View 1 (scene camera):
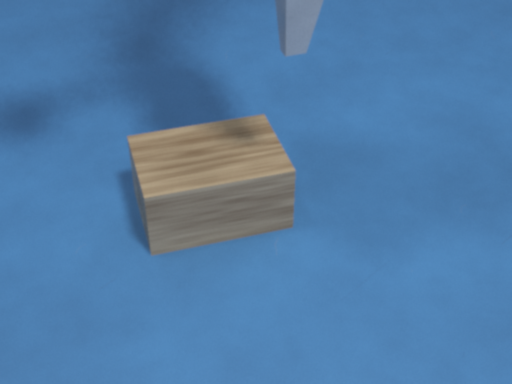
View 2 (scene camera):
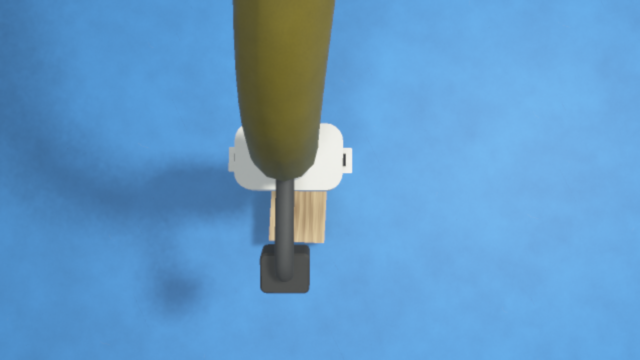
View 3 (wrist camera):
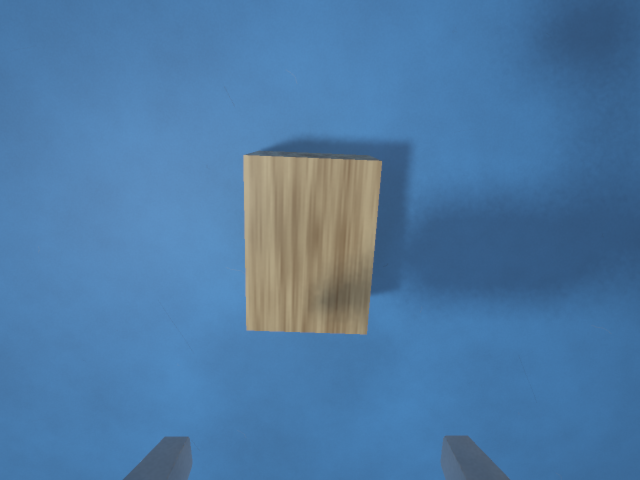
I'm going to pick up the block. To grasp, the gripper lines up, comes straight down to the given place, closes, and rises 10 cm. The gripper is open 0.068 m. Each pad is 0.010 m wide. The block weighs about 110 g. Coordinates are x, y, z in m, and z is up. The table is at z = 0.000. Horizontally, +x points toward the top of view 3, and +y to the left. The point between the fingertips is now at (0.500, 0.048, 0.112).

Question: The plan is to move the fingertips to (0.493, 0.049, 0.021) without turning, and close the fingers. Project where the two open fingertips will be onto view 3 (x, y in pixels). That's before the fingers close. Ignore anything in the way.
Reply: (249, 314) and (381, 314)

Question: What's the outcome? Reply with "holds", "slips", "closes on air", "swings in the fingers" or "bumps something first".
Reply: holds
